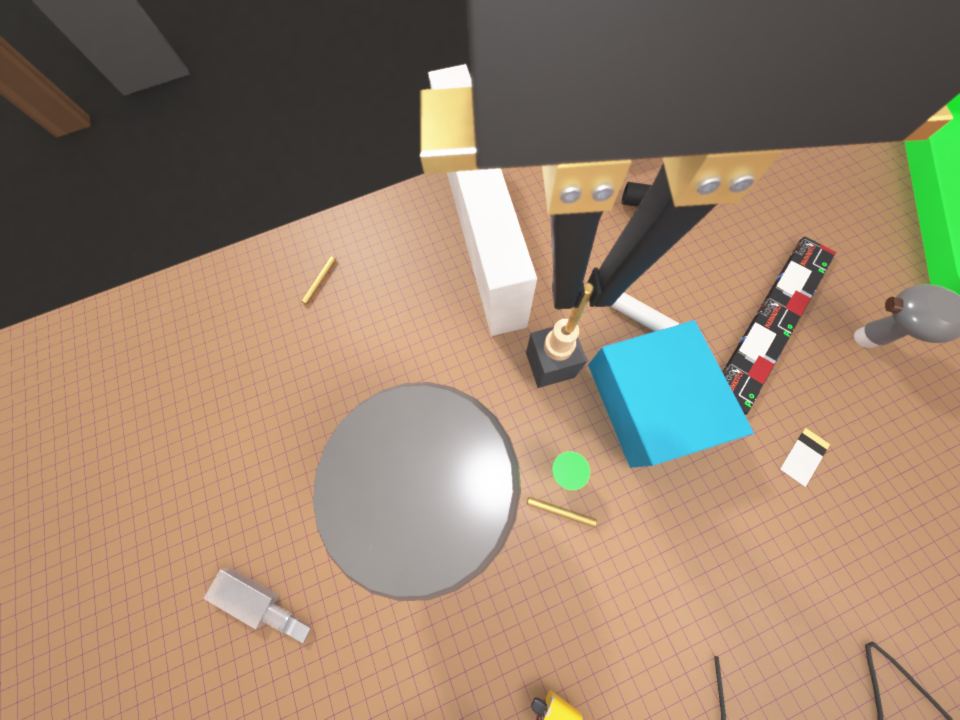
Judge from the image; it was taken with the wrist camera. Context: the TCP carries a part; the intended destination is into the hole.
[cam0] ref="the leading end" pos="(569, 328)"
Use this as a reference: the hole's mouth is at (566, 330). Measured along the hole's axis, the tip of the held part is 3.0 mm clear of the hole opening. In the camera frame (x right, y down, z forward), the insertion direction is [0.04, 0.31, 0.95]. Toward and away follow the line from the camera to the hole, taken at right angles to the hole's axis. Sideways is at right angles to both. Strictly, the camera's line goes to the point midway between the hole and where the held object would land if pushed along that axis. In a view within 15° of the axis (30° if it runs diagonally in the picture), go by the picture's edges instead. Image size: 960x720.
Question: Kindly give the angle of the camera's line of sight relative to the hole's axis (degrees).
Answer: 25 degrees
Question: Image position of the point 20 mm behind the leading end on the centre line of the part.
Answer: (577, 312)
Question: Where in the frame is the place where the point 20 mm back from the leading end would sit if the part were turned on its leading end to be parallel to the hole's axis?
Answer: (577, 312)
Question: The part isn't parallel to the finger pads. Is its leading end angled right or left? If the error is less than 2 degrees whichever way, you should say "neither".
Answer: neither
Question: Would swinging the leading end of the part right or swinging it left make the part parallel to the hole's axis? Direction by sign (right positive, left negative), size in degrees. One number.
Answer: -1
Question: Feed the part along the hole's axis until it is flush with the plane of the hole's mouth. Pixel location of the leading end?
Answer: (568, 330)
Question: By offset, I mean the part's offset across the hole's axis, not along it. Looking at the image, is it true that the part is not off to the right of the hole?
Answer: No
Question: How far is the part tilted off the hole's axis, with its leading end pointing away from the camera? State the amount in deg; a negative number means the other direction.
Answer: 0
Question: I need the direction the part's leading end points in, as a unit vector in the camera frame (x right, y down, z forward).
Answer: [0.05, 0.32, 0.94]
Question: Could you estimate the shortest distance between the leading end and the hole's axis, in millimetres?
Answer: 1 mm
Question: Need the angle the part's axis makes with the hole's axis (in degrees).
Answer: 1 degree
